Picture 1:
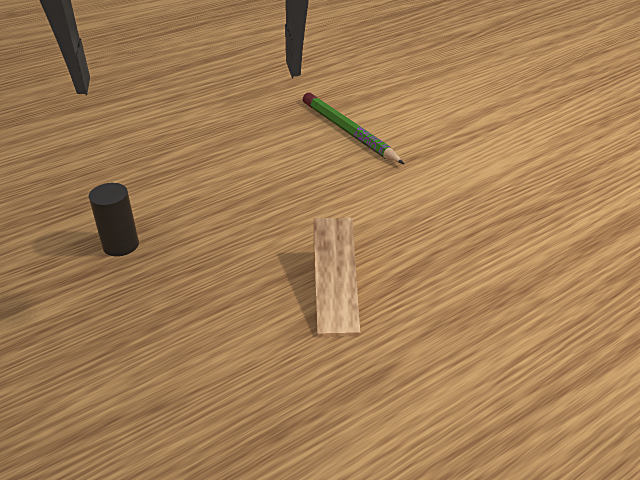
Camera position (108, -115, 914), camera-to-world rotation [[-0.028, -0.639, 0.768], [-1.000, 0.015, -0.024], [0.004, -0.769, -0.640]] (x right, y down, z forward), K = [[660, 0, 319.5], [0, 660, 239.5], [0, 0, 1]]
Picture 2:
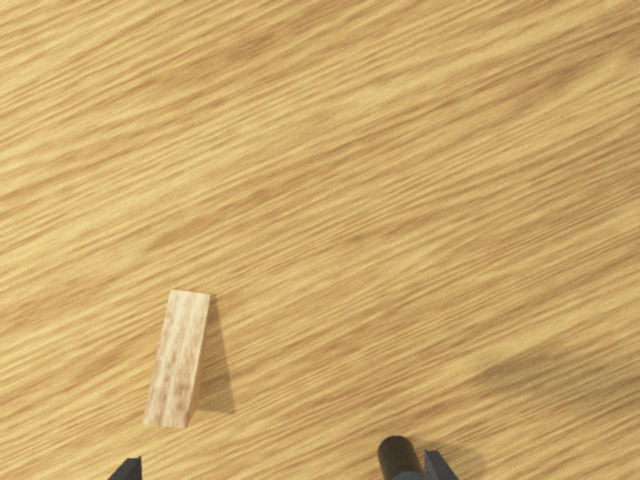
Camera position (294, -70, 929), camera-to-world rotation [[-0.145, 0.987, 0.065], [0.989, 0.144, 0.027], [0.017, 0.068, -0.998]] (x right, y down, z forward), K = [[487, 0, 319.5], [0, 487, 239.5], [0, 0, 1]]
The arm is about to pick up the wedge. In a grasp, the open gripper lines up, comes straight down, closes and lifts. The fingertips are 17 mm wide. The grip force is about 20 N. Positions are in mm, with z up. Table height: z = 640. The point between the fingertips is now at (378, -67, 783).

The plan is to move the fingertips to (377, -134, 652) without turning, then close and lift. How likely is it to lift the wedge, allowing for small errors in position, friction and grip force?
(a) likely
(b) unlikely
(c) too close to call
a

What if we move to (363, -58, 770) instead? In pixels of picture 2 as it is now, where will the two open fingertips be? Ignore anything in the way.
(187, 419) and (447, 413)

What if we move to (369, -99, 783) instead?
(39, 439) and (324, 432)

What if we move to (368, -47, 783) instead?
(210, 457) and (492, 450)
